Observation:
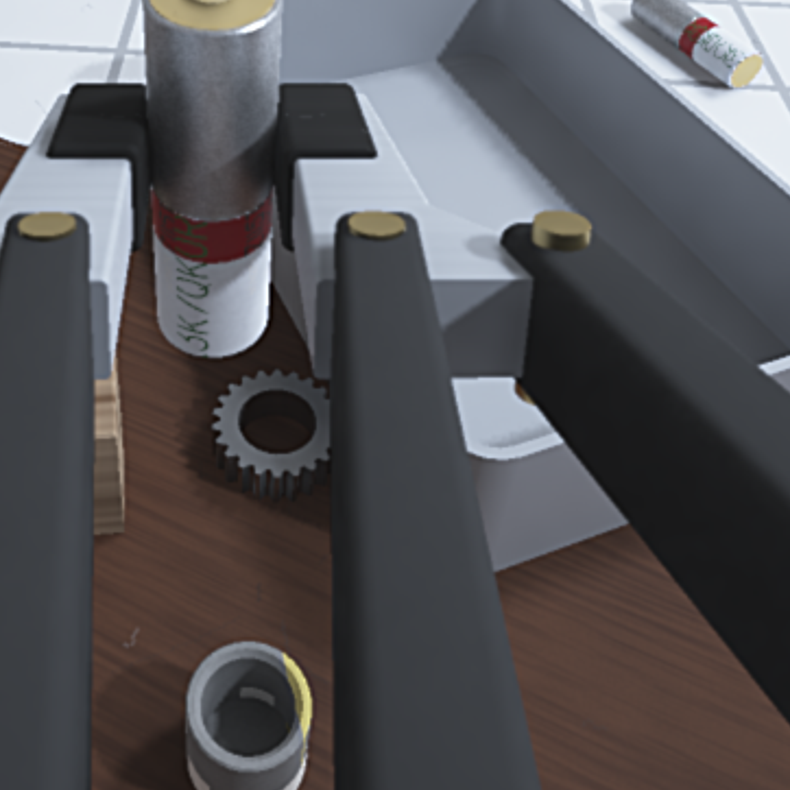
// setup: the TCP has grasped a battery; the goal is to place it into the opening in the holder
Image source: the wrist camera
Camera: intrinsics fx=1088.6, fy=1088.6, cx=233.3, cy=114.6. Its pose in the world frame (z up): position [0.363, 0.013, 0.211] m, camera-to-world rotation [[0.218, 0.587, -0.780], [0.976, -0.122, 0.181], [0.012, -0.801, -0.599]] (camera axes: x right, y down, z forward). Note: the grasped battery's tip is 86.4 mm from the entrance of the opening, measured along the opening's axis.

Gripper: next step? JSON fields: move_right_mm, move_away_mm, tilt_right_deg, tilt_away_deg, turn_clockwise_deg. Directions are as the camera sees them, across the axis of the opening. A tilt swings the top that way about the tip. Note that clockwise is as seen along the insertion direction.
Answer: {"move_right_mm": 6.4, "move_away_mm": -9.0, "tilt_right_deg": 0, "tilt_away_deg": 3, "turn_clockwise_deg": 0}
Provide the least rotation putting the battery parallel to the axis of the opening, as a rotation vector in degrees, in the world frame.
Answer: [-1, -3, 0]
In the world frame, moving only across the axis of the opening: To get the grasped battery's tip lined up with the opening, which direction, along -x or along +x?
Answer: +x
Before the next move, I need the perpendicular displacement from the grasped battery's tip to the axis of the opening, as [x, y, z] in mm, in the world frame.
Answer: [10.2, 4.1, 0.0]
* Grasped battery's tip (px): (212, 314)
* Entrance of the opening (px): (248, 702)
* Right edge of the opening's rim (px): (296, 703)
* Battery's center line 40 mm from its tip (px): (212, 70)
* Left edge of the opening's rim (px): (200, 701)
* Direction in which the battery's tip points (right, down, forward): [-0.01, 0.77, 0.64]
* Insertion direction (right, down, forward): [-0.01, 0.80, 0.60]
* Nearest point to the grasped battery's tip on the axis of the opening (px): (261, 369)
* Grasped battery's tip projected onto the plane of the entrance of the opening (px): (212, 650)
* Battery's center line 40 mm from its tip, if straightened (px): (212, 60)
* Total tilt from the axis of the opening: 3 degrees
